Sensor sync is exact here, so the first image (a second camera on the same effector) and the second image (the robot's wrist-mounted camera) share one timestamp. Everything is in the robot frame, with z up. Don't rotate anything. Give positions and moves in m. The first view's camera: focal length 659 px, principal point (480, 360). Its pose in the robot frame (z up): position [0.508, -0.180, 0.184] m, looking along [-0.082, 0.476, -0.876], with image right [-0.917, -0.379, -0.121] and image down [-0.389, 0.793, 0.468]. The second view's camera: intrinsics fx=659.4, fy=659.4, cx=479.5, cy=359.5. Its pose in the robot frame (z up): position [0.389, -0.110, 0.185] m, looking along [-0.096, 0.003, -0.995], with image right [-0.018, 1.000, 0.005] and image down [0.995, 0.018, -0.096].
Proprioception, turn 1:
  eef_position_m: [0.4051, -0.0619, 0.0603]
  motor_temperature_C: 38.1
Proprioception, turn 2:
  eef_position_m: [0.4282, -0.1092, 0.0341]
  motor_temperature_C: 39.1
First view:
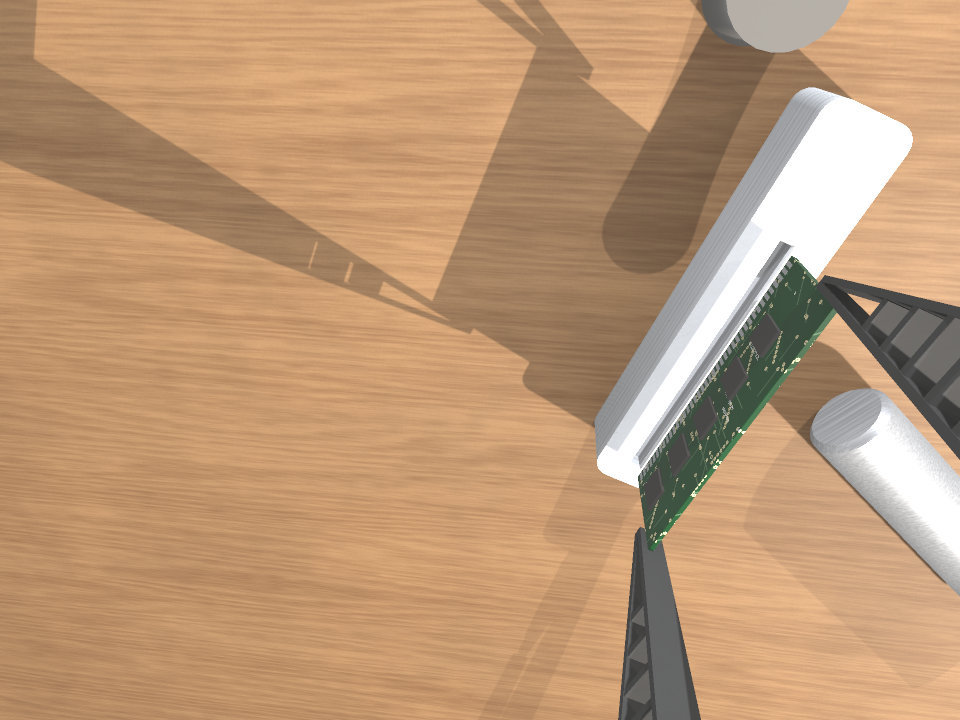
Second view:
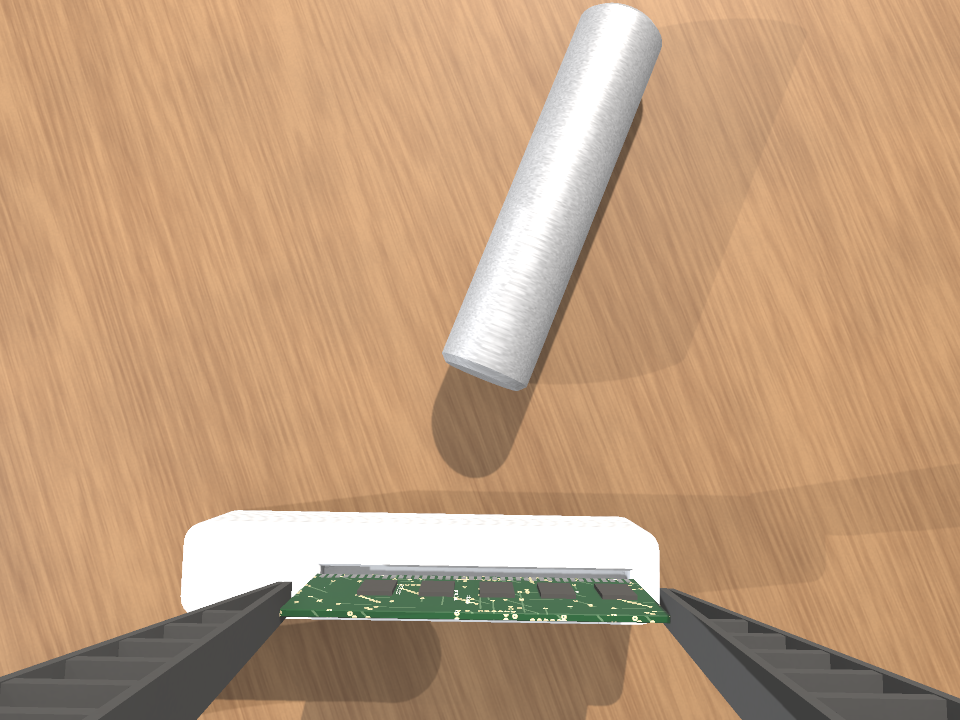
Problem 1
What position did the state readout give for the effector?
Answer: [0.4282, -0.1092, 0.0341]
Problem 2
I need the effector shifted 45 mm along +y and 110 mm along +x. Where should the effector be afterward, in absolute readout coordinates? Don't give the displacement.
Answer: [0.5382, -0.0642, 0.0341]
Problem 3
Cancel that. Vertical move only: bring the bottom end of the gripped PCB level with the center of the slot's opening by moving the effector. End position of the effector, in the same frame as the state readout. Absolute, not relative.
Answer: [0.4282, -0.1092, 0.0271]
